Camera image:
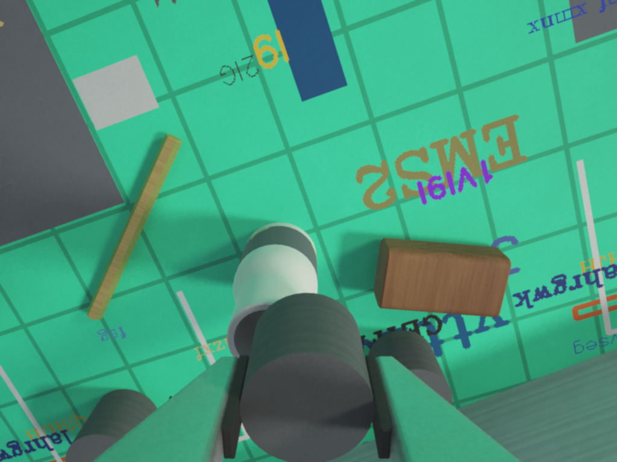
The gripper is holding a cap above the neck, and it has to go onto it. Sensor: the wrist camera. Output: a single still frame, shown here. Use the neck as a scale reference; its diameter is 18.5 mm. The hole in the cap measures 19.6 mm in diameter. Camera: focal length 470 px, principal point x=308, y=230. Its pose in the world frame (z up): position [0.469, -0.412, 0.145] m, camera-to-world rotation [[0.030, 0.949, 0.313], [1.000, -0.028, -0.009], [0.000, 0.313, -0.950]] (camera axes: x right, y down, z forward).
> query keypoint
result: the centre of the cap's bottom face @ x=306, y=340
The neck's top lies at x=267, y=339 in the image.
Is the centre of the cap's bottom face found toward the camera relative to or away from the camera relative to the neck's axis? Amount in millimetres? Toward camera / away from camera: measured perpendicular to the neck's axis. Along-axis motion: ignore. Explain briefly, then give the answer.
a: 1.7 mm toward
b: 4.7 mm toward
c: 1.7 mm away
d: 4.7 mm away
Leading end at x=306, y=340, neck at x=267, y=339
Gap along the axis ≈ 1.7 mm
Pushed straight on, it lands at x=307, y=336
Its miss has a component of 6.7 px toward the camera
Scale that way ≈ 3.89 px/mm
Offset = 6.7 / 3.89 = 1.7 mm
Answer: a
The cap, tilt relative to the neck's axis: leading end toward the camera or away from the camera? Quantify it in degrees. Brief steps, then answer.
If it were straight, the cap would be seen about 31° from end-on
It's seen about 31° from end-on
Its back end leans 31 - 31 = 0°
Answer: 0 degrees
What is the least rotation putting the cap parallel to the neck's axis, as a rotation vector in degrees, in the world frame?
[0, 0, 0]
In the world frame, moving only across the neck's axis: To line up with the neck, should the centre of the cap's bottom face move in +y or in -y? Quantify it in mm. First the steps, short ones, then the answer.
Move right ≈ -8.8 mm, along [0.11, 0.99, 0.00]
Move away from the camera ≈ 1.7 mm, along [0.99, -0.11, 0.00]
y: -8.8 × 0.99 + 1.7 × -0.11 = -8.9 mm
Answer: 8.9 mm -y
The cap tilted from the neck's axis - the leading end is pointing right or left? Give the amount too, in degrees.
0 degrees
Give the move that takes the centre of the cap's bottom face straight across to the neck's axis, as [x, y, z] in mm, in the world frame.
[0.7, -9.0, 0.0]
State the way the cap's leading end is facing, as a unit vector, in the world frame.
[0.00, 0.00, -1.00]
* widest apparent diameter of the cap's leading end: 106 px
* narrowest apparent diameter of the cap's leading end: 92 px
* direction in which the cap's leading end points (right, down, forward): [0.00, -0.31, 0.95]
